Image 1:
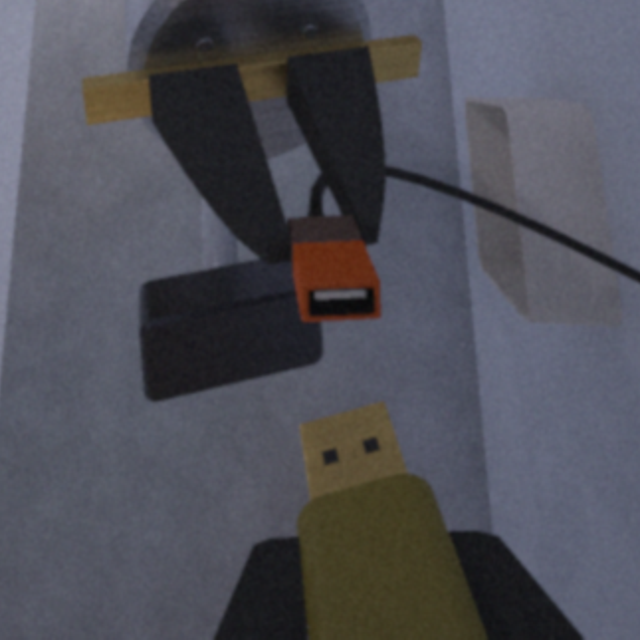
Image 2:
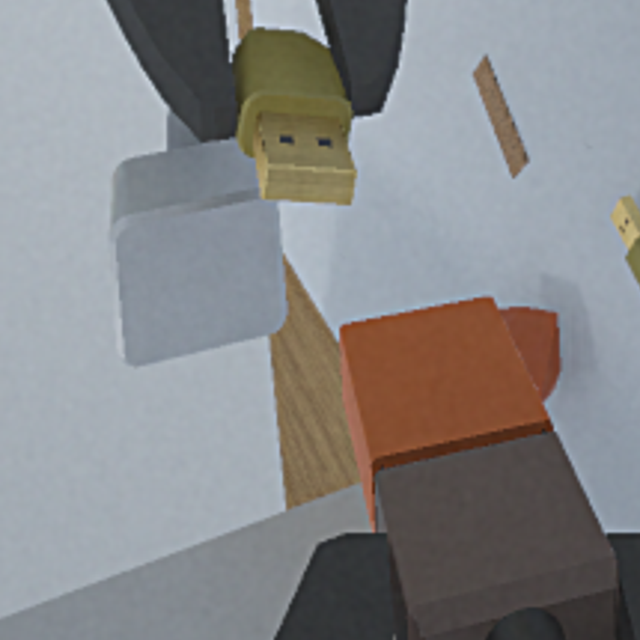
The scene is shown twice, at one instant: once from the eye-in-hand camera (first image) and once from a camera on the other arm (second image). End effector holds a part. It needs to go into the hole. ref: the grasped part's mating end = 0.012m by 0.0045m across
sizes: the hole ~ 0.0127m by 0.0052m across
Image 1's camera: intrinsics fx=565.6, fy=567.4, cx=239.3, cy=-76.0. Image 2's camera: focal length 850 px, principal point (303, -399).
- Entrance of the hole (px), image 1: (341, 302)
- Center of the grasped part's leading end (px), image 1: (345, 426)
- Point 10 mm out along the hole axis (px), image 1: (353, 342)
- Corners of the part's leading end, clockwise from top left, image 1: (298, 422), (383, 399), (391, 430), (306, 454)
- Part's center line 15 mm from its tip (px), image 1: (375, 551)
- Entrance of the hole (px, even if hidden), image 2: (418, 346)
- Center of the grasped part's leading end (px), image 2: (310, 186)
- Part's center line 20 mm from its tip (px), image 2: (288, 97)
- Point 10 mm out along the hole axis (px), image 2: (390, 265)
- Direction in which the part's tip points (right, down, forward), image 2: [0.16, -0.01, -0.99]
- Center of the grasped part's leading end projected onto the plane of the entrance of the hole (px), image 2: (362, 397)
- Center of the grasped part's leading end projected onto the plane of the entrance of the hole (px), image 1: (311, 283)
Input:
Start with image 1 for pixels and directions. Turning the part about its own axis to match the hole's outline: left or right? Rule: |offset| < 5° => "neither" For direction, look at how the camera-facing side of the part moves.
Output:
Right
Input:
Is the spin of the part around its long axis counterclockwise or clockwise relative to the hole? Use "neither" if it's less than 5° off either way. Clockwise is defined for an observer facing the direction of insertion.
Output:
Counterclockwise
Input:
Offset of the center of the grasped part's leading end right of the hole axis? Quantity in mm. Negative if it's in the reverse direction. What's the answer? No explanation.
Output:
-4.6
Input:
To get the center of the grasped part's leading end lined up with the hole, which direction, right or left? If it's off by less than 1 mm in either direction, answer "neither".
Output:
Right
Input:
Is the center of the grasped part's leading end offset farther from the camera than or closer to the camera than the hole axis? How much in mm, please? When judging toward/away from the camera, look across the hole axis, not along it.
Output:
5.0 mm closer
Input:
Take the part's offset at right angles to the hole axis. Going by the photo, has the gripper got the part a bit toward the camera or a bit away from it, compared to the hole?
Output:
A bit toward the camera, 5.0 mm.
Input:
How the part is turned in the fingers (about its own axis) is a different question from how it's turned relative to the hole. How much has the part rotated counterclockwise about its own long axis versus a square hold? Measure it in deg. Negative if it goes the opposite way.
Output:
13
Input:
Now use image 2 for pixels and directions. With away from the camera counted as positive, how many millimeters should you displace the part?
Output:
-2.4 mm
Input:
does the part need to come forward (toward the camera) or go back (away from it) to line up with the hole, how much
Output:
forward, 2.4 mm
